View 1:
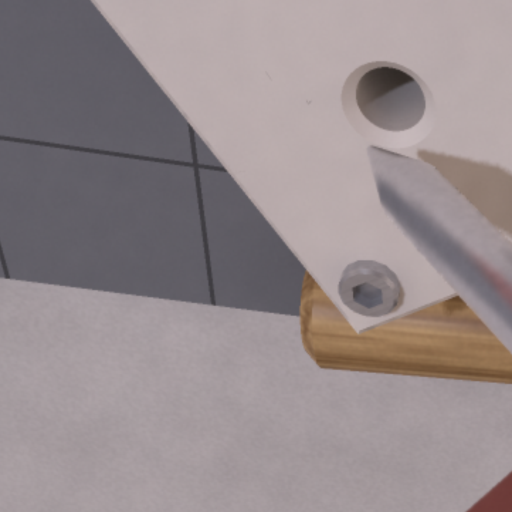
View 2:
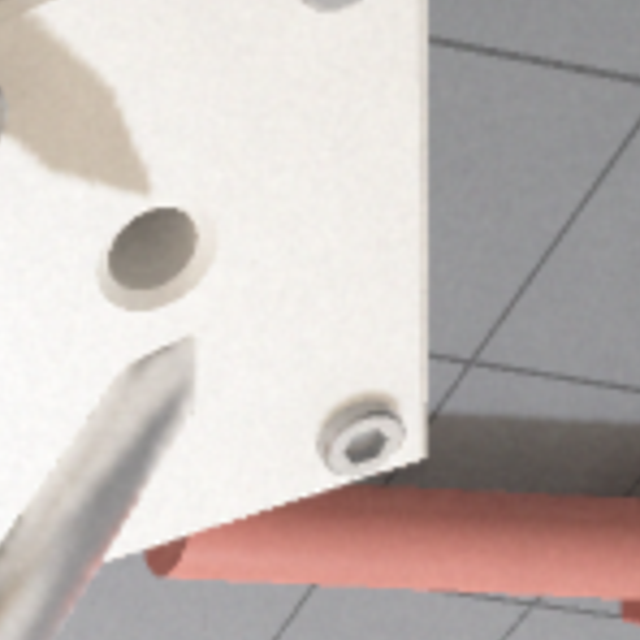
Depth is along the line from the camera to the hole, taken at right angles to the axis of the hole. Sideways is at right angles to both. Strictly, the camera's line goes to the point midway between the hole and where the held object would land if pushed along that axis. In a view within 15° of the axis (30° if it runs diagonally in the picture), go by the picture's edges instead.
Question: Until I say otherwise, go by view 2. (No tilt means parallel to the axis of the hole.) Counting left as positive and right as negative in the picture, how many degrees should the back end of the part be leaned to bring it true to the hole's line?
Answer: -25°
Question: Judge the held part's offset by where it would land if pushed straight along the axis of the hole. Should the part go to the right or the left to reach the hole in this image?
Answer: The right
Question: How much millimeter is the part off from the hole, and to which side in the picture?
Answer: 0.9 mm to the left
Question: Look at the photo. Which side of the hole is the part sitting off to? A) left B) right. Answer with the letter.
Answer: A
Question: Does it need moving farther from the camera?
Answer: No.
